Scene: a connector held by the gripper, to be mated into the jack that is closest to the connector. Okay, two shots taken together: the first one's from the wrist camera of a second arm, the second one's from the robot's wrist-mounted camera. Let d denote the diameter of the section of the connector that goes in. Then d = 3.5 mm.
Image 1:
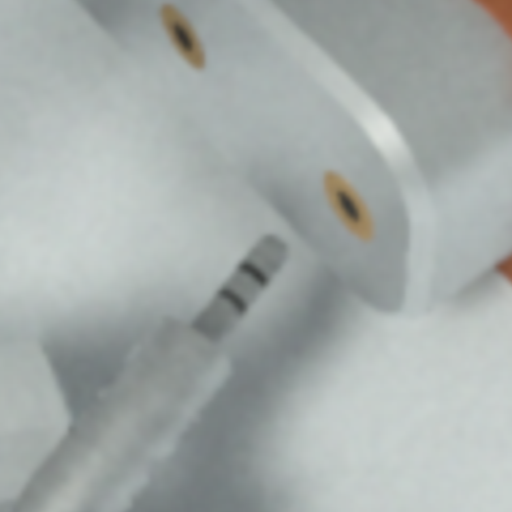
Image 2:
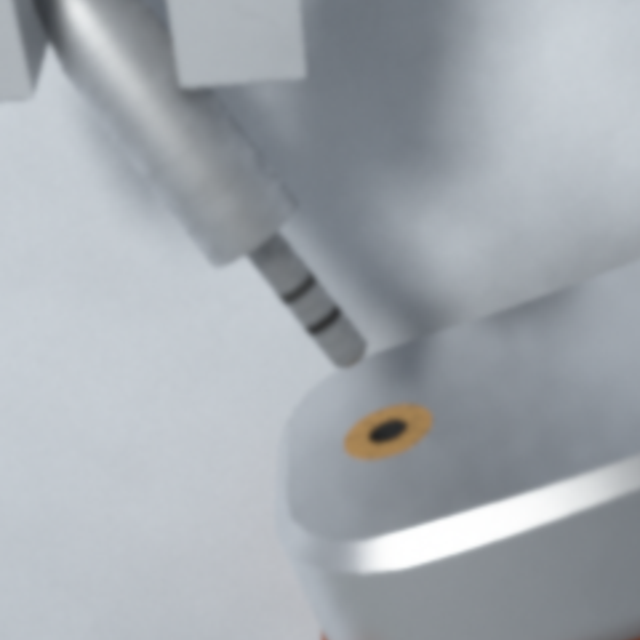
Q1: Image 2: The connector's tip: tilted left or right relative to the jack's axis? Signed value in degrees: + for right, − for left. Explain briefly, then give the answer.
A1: Tip at (354,358)
30 mm back along its center line: (137,81)
If it were straight, that would be at (229,37)
The difference has a component of 103.8 px left
At about 12.47 px/mm, that's 103.8 / 12.47 = 8.3 mm
Its tail end leans asin(8.3 / 30) = 16° that way, so its tip points right
Final answer: 16

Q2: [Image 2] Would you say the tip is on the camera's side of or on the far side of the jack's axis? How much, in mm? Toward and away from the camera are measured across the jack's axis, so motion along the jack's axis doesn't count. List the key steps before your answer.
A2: Image 2: tip at (354,358), jack at (387,431)
Image 1: tip at (278,243), jack at (348,206)
Let g be the gap along the axis, d the offset away from image 2's camera, and s the offset to the right in image 2
s ≈ -0.4 mm
In image 2 it looks 6.9 mm out along the axis: 0.85 g + 0.52 d = 6.9
In image 1 it looks -0.8 mm across the axis (down is positive): 0.59 d - 0.81 s = -0.8
Solving: g = 9.3 mm, d = -1.9 mm
Final answer: 1.9 mm to the camera's side

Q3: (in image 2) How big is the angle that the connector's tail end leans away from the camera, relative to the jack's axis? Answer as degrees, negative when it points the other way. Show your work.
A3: If it were straight, the connector would be seen about 63° from end-on
It's seen about 70° from end-on
Its tail end leans 70 - 63 = 7° away from the camera, so its tip points towards the camera
Final answer: 7
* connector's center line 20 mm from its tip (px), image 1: (158,394)
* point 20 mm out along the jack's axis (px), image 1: (192,308)
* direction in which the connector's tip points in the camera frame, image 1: [0.56, -0.72, 0.42]
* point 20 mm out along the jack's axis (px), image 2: (313,242)
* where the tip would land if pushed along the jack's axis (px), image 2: (387,442)
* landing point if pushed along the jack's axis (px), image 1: (349,196)

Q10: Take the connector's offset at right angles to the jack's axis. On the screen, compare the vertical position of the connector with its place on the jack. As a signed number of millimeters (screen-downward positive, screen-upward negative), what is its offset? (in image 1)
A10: -0.8 mm

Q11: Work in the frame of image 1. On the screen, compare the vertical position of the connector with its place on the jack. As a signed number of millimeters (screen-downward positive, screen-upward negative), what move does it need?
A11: +0.8 mm
